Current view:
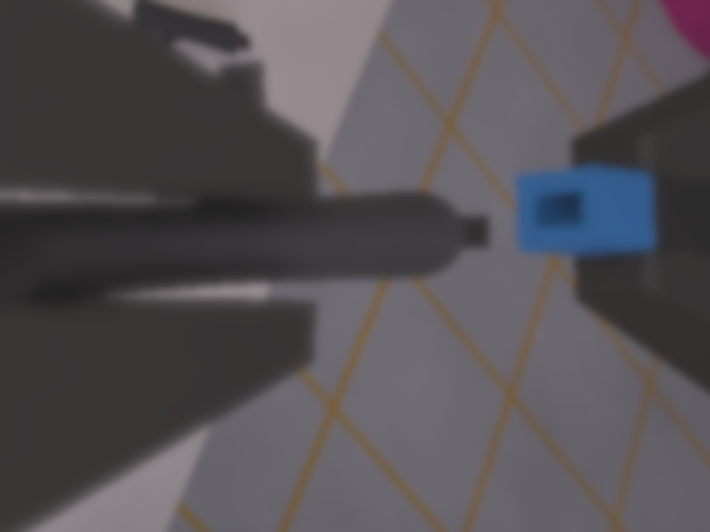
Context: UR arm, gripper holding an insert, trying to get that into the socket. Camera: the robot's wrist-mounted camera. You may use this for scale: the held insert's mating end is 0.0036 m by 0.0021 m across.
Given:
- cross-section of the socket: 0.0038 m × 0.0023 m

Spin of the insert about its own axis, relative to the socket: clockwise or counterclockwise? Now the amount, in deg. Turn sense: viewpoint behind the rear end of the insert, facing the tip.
Clockwise, 3.8°
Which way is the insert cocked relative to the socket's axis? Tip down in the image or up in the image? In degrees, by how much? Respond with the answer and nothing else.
Up, 4.2°
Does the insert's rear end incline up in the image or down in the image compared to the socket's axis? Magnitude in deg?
Down, 4.2°
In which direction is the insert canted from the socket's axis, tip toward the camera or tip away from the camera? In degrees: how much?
Toward, 4.2°
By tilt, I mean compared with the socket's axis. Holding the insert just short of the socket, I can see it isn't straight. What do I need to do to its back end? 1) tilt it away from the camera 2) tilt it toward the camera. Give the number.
2
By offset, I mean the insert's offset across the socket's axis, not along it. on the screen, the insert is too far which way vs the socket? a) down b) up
a
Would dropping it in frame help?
No
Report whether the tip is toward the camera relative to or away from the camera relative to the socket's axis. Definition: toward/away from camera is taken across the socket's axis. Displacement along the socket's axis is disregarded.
Toward
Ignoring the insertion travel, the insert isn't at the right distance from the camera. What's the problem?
It's too close to the camera.
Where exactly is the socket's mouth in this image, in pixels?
(558, 209)
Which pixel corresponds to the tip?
(469, 231)
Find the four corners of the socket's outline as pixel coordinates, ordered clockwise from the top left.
(534, 195), (582, 190), (583, 224), (536, 228)
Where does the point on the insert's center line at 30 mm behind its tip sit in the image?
(111, 247)
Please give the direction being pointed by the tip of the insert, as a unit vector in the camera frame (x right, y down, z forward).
[0.70, -0.04, 0.71]
